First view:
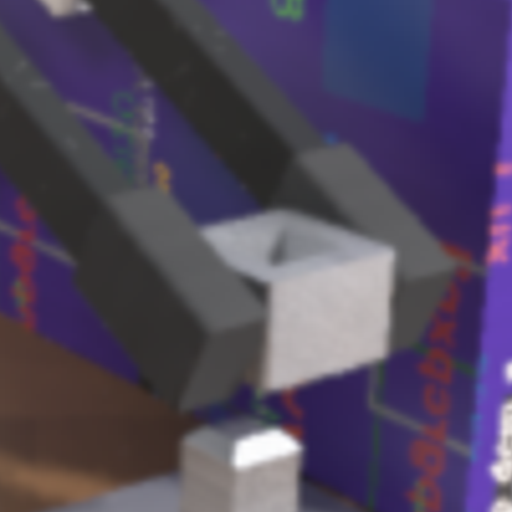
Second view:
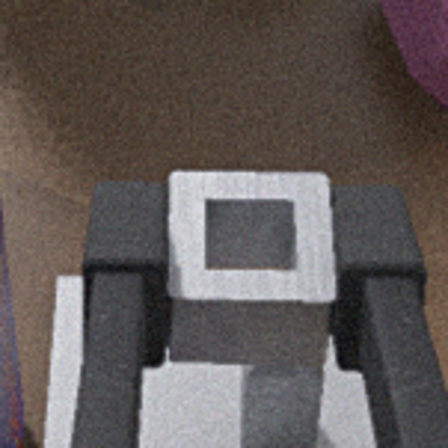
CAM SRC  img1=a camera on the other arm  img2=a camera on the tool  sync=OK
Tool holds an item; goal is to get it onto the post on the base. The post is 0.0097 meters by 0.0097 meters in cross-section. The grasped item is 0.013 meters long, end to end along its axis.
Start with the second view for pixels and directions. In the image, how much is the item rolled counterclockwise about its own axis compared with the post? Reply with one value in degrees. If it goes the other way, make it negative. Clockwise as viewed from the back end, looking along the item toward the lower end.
0.0
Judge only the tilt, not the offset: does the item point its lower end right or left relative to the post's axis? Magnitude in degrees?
0.3 degrees left
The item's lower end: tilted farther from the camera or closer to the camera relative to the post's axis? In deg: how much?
0.0 degrees
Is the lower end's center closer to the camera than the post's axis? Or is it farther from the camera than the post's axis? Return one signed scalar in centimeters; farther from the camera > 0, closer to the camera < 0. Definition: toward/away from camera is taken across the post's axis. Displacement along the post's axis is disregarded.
-0.1
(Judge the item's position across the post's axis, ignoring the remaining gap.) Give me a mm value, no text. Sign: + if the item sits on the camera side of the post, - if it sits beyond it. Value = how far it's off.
1
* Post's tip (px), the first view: (241, 428)
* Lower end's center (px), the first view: (274, 351)
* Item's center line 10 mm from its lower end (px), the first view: (278, 269)
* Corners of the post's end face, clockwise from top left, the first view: (205, 426), (244, 415), (277, 431), (238, 443)
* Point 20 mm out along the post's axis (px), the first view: (249, 265)
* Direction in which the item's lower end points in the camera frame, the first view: [0.01, 0.89, 0.46]
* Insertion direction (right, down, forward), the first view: [0.00, 0.89, 0.45]
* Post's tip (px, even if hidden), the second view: (284, 337)
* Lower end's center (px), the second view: (245, 301)
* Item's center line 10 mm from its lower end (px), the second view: (249, 249)
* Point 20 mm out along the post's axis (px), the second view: (294, 235)
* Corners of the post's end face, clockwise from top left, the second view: (260, 317), (307, 318), (309, 357), (261, 356)
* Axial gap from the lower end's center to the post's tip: 0.8 cm
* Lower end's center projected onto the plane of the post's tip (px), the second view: (243, 341)
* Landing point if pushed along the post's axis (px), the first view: (271, 416)
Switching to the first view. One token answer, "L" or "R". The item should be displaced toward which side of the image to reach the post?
L
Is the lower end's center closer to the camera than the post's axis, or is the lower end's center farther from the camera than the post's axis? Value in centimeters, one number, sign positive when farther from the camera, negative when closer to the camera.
0.4
